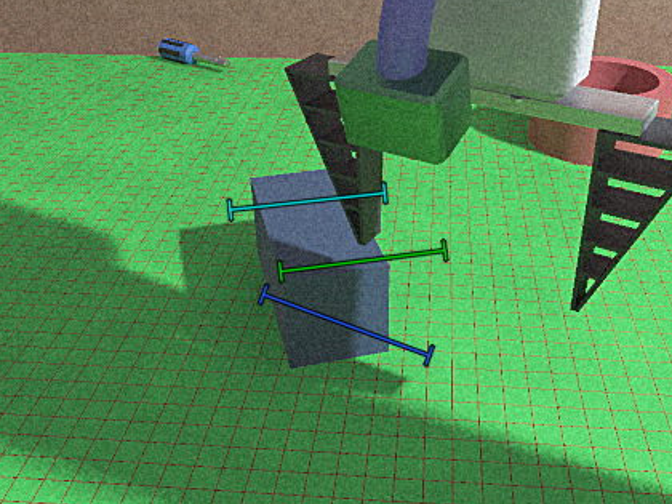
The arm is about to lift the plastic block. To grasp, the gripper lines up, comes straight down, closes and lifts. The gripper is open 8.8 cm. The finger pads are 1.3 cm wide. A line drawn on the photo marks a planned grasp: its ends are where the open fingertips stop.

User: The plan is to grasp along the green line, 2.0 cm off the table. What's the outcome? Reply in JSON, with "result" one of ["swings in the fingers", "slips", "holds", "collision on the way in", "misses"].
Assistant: {"result": "collision on the way in"}
